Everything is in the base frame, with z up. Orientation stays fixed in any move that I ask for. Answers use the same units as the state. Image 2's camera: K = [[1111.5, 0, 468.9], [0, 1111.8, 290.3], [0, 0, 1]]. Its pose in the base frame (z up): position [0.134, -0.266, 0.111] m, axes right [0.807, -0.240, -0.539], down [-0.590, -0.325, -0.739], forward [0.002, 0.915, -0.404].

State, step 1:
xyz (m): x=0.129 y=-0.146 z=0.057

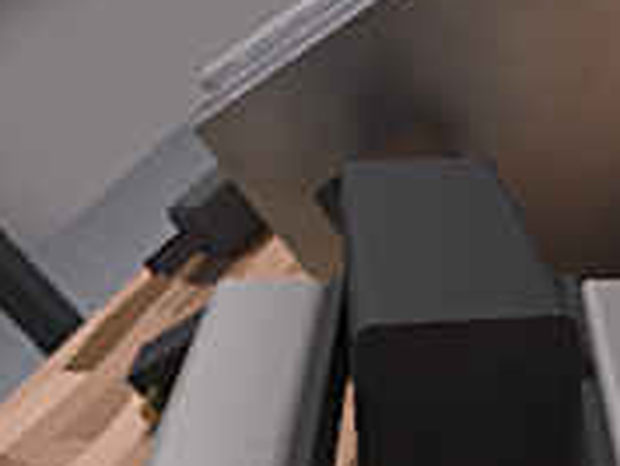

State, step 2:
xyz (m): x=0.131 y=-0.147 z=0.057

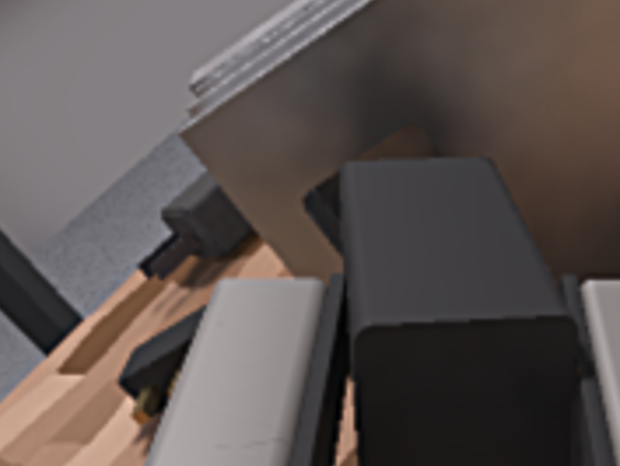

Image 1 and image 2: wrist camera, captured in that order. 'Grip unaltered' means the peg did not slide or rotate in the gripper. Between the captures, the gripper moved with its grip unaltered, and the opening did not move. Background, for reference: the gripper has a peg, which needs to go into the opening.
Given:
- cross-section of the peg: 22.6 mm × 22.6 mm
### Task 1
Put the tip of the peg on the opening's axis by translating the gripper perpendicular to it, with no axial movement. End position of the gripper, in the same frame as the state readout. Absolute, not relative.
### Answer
x=0.127 y=-0.146 z=0.055
